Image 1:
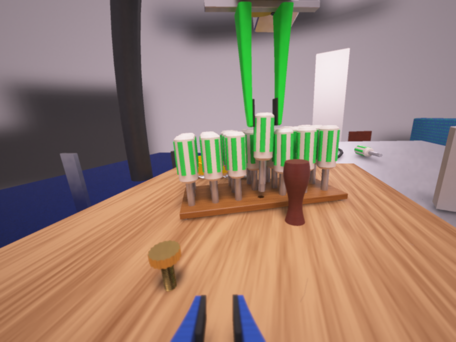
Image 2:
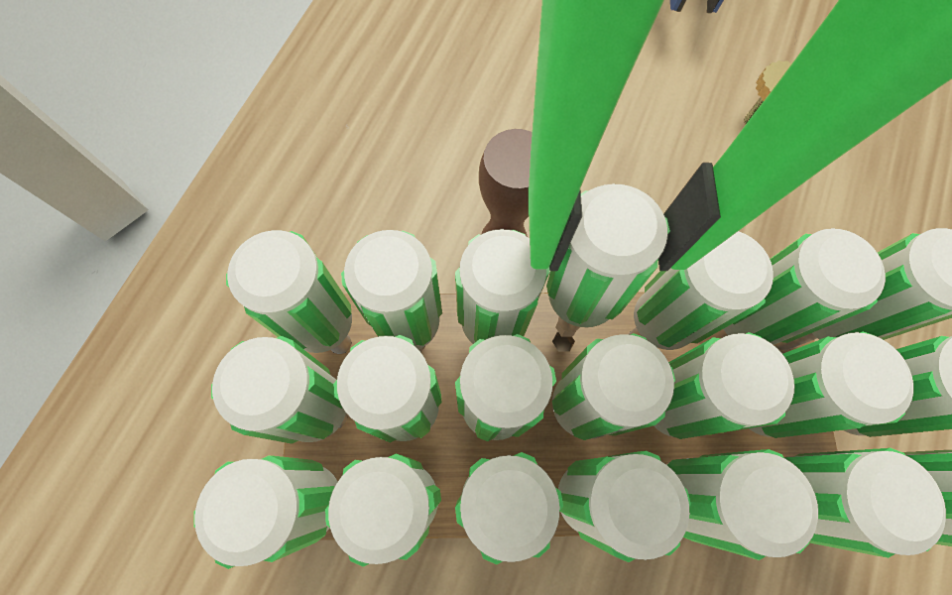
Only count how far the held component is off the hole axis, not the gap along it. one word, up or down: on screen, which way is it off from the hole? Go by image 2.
up

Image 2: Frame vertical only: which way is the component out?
Toward the top

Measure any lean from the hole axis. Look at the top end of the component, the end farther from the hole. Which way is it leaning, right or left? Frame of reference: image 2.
Left

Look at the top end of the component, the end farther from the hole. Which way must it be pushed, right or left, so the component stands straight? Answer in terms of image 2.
Right
